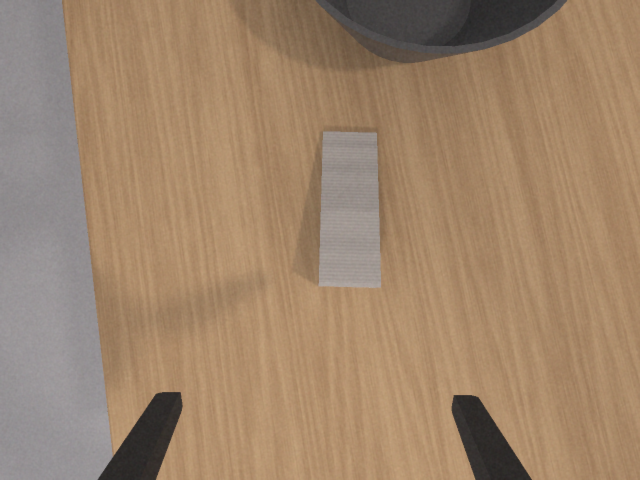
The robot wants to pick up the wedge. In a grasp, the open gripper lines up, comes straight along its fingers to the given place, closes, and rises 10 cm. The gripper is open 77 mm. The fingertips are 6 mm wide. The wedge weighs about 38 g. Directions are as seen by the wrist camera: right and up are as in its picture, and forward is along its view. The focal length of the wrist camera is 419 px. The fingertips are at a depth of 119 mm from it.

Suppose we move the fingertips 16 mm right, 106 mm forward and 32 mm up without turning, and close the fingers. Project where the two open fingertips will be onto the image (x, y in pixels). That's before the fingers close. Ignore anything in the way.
(276, 265) and (420, 266)

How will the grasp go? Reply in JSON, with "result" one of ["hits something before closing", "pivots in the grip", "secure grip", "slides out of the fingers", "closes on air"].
{"result": "secure grip"}
